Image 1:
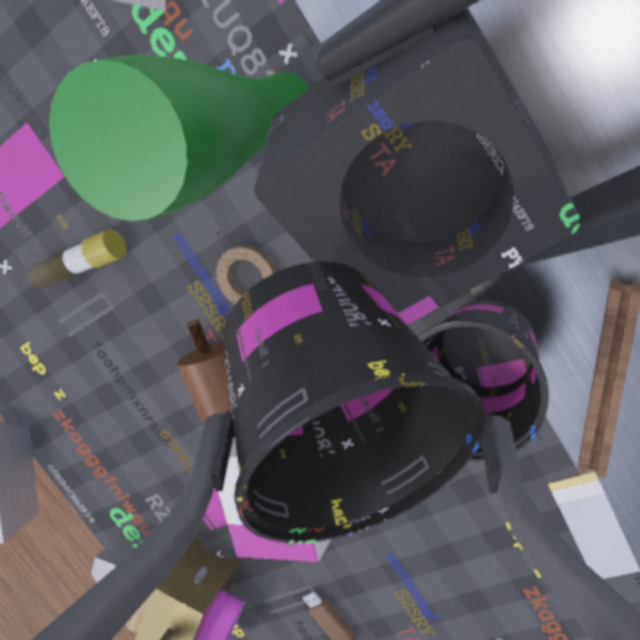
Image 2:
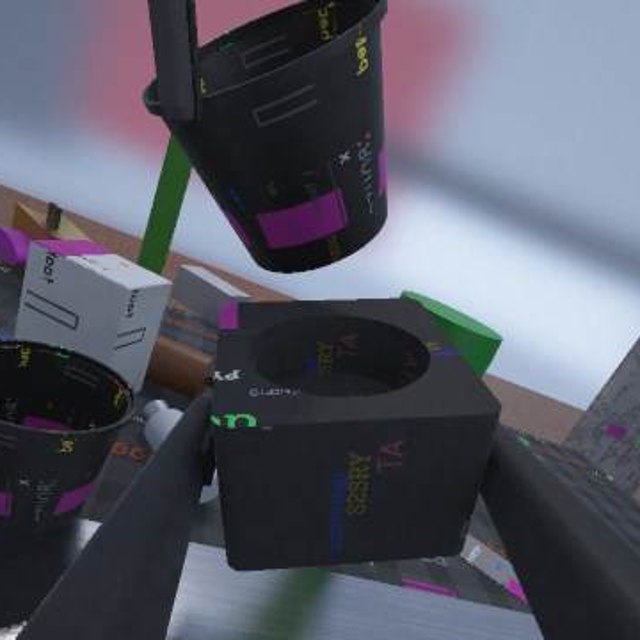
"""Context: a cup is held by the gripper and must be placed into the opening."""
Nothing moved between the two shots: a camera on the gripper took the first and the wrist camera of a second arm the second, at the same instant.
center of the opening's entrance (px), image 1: (427, 205)
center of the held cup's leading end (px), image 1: (302, 322)
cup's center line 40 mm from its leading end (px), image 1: (363, 462)
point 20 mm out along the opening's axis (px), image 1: (432, 251)
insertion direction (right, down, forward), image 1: [-0.03, -0.65, 0.76]
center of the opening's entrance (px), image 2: (337, 350)
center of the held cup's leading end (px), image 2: (317, 230)
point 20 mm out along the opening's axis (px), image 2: (342, 259)
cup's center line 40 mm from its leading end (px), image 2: (261, 54)
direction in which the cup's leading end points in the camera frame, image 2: [0.31, 0.63, 0.71]
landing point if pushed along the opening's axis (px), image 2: (315, 293)
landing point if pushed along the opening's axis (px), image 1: (307, 280)

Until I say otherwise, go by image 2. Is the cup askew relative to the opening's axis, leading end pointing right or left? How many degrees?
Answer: right, 18°

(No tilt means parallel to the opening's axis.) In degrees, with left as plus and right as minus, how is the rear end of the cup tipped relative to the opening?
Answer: +18°

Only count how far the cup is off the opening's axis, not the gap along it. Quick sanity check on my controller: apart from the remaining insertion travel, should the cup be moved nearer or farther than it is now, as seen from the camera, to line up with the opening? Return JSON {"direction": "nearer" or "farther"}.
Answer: {"direction": "nearer"}

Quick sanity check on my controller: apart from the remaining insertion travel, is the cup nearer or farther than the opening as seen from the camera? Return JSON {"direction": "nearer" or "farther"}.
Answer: {"direction": "farther"}

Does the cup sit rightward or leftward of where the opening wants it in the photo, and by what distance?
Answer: Leftward, 6 mm

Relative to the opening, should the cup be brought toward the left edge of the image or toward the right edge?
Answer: It should be brought toward the right edge.

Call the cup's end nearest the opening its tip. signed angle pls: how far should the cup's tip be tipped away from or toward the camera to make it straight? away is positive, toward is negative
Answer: -15°

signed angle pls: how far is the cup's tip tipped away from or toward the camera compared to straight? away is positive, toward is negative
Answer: +15°

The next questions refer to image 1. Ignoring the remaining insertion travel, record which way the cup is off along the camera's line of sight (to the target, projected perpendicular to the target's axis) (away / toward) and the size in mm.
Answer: Away, 22 mm
